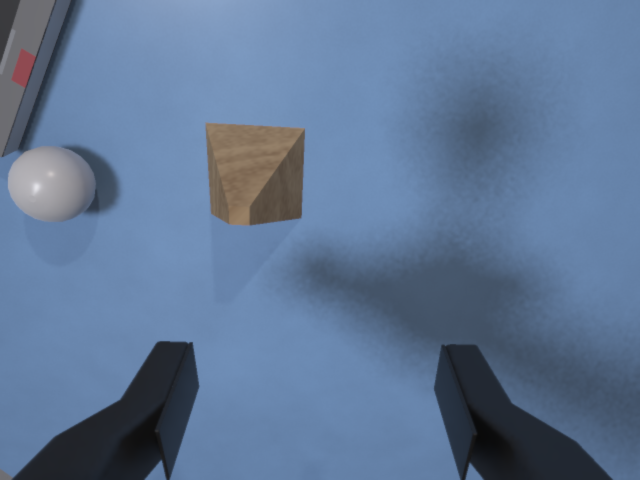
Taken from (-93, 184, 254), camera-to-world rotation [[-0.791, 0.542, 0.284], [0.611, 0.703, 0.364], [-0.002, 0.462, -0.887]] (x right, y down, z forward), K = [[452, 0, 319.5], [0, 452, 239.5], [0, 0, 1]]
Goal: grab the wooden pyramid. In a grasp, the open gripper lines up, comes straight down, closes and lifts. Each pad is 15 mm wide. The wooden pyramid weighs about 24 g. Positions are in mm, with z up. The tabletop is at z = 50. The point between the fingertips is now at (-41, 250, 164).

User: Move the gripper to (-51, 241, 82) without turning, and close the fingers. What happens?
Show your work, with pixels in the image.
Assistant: Open fingertips: (249, 198) and (402, 199)
Their height above the table: 32 mm
Way in: a finger hits the wooden pyramid at (240, 206).
Answer: A finger hits the wooden pyramid on the way in.

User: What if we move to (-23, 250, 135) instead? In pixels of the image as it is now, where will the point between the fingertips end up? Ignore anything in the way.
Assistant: (274, 327)

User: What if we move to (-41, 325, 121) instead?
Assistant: (431, 402)
